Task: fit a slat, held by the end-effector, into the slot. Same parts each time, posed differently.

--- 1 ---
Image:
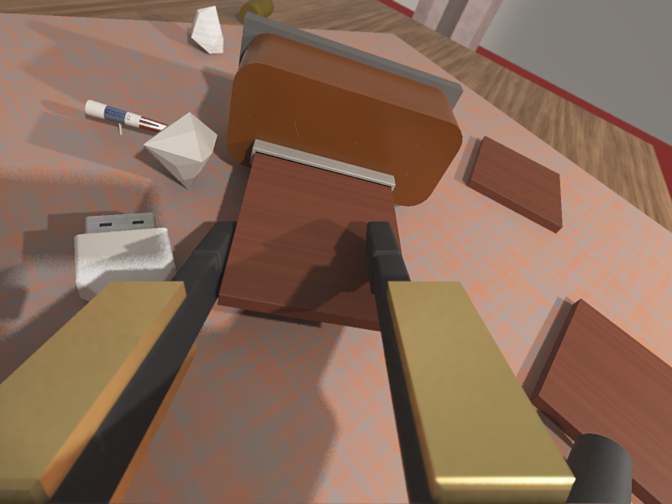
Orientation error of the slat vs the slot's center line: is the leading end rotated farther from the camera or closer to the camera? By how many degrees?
0°
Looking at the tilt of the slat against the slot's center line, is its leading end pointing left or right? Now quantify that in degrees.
0°
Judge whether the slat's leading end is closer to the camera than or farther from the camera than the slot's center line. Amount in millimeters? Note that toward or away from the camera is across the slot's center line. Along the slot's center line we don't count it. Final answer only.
0 mm
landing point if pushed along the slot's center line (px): [324, 174]

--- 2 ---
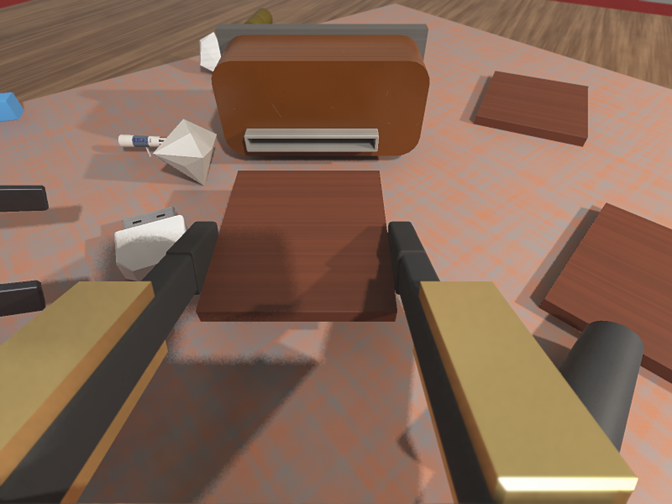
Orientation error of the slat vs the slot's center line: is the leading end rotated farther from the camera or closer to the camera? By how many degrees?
0°
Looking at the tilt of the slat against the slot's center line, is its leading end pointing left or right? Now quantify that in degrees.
0°
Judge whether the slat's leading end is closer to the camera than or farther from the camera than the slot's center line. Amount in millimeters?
0 mm
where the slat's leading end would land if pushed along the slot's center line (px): [311, 144]

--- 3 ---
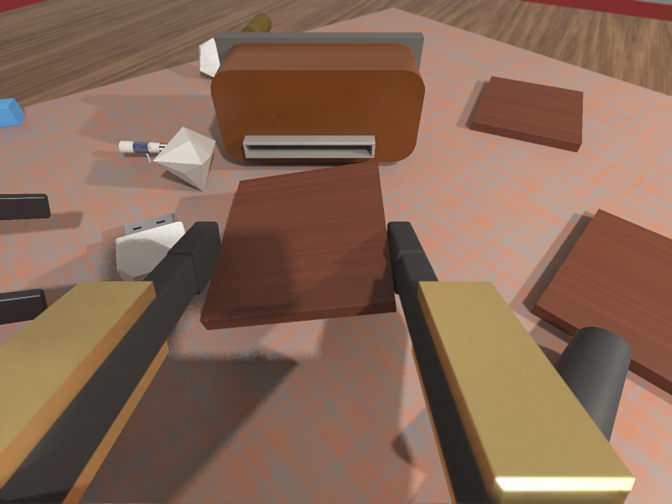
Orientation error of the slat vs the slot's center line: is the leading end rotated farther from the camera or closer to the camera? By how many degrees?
0°
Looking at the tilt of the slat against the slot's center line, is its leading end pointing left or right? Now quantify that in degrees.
0°
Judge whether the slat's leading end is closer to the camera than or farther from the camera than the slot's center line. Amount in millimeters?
closer, 5 mm
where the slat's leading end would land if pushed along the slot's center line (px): [311, 143]

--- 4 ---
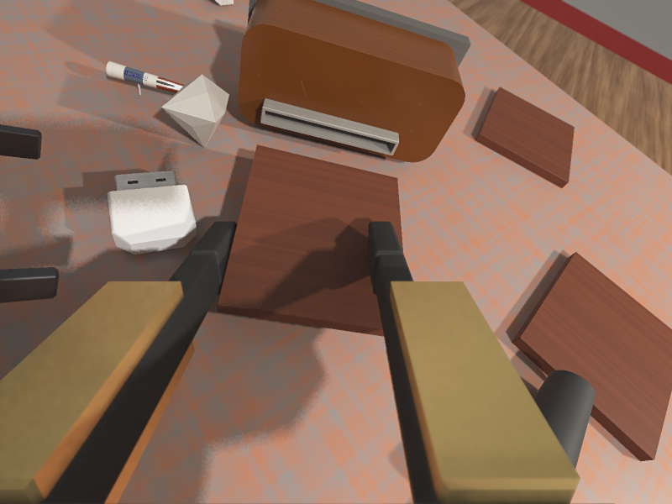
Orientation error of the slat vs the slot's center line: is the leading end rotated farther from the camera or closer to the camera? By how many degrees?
0°
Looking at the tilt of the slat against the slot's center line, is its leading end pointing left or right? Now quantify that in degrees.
0°
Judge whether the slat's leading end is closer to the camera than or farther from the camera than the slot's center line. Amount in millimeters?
0 mm
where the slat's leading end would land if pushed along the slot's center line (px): [330, 133]

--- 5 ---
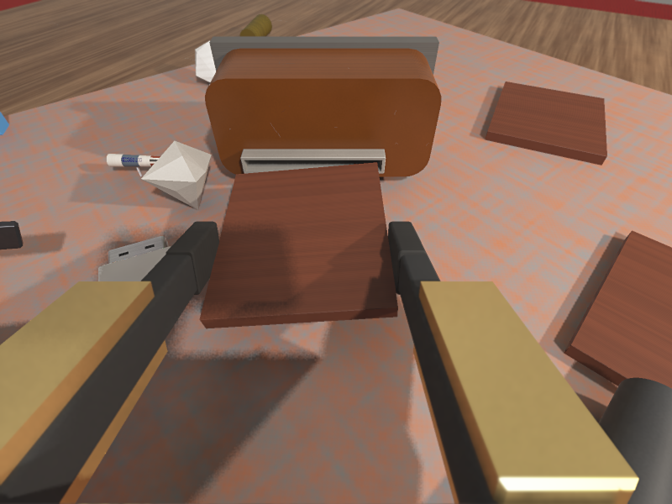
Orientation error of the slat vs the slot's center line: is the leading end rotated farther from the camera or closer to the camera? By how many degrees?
closer, 2°
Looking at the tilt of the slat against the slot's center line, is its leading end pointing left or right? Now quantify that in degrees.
left, 1°
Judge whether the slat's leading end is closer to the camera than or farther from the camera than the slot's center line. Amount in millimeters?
closer, 1 mm
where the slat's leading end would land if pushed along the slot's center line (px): [307, 164]

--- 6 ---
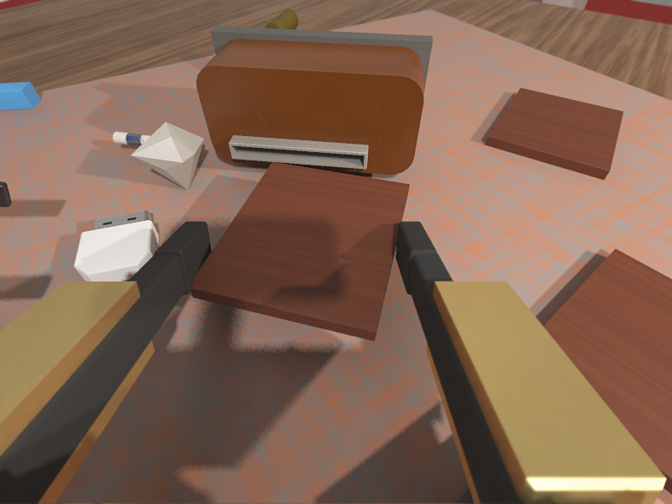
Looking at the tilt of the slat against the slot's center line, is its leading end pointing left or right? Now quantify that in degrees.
right, 7°
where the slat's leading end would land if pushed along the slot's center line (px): [342, 161]

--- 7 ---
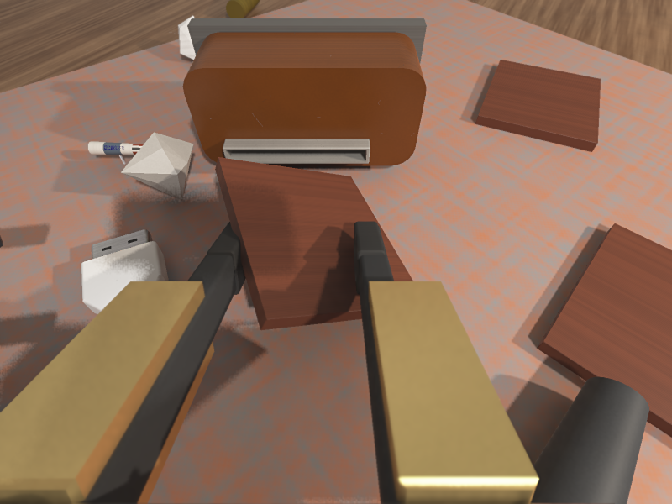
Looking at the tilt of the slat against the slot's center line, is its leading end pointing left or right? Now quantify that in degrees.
left, 21°
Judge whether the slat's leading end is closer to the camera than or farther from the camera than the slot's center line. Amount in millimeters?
farther, 1 mm
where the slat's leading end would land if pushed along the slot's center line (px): [291, 156]

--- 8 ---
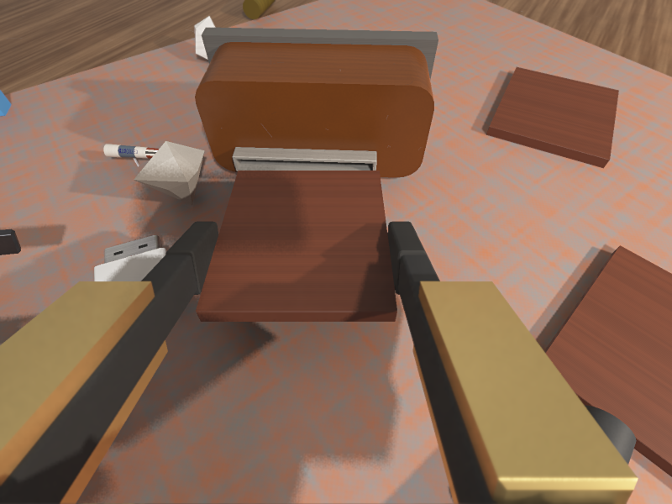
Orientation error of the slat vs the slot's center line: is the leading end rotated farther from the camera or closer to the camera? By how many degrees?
farther, 7°
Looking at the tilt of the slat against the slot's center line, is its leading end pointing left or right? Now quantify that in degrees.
left, 2°
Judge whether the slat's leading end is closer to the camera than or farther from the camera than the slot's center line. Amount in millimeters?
closer, 1 mm
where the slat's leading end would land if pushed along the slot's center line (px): [310, 165]
